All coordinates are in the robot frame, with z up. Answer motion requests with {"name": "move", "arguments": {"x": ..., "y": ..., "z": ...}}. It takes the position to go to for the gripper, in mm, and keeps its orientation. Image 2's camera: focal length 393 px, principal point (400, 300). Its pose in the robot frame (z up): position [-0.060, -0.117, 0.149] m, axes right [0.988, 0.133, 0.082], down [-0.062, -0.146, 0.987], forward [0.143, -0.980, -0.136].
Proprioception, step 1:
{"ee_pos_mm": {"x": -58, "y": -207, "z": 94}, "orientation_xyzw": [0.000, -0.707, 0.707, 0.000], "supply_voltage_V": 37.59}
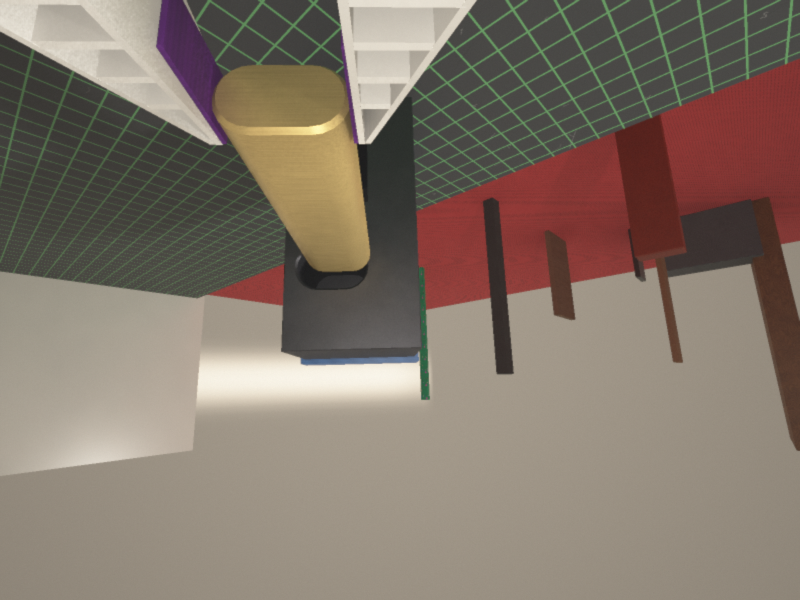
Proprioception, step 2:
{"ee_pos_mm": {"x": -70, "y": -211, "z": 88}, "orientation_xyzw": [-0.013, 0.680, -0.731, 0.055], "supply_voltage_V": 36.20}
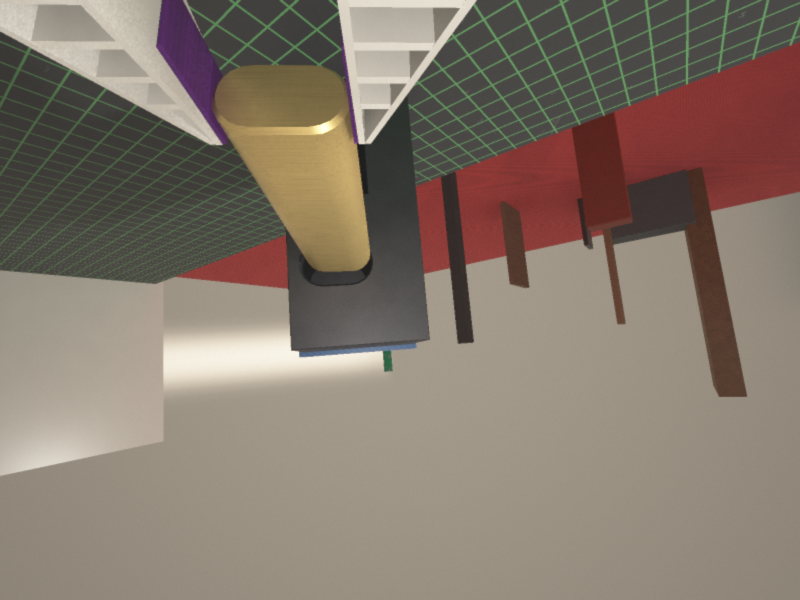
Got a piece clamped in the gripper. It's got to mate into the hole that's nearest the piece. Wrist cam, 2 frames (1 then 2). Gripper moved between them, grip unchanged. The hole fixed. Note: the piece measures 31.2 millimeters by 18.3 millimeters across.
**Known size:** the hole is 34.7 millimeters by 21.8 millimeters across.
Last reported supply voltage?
36.20 V
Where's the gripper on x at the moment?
-70 mm
